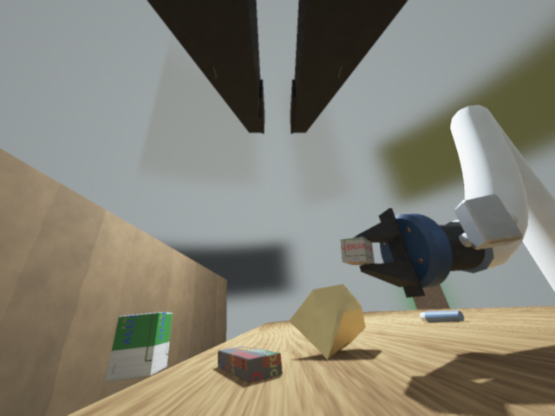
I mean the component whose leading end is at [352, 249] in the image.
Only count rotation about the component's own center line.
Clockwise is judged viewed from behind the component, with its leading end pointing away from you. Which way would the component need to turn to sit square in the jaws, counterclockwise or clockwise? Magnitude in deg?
clockwise, 9 degrees
